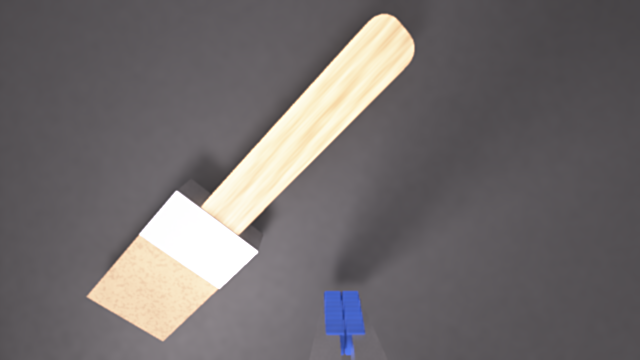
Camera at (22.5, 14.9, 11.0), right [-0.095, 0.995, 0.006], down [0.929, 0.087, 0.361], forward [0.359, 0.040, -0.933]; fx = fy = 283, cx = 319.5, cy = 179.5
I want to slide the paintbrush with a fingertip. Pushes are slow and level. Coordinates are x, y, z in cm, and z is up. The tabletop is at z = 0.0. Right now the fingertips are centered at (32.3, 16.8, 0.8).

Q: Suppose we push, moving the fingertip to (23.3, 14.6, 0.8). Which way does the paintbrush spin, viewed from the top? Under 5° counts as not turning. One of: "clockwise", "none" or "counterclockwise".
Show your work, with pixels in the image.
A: The push goes from (340, 300) to (308, 92).
In the image, it goes mostly up.
The center of mass is at (222, 216).
The push's line passes right of the center of mass.
Pushing up, right of the center of mass, turns it counterclockwise.
Answer: counterclockwise
